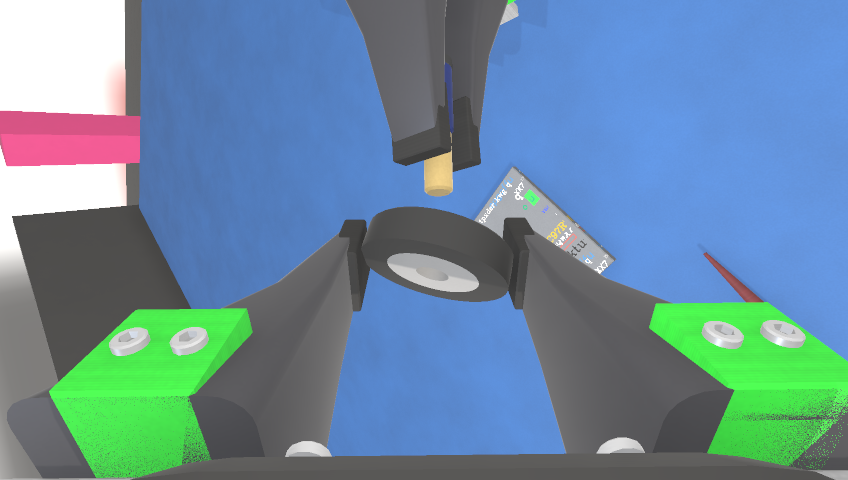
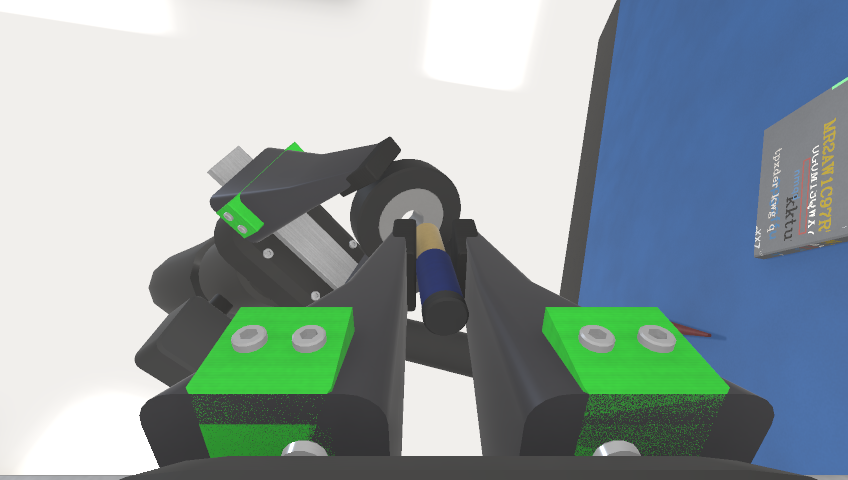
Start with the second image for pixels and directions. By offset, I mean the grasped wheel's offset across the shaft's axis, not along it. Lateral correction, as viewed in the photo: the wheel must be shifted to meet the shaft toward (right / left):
Right
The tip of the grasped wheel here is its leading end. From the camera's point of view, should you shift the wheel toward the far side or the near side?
The near side
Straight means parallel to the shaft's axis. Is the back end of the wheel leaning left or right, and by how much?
Left, 18°
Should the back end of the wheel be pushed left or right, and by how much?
Right, 18°
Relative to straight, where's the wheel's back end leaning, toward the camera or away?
It's leaning toward the camera.
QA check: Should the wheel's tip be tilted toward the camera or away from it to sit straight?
The tip should be tilted 9° toward the camera.
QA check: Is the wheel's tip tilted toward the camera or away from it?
The tip is tilted 9° away from the camera.
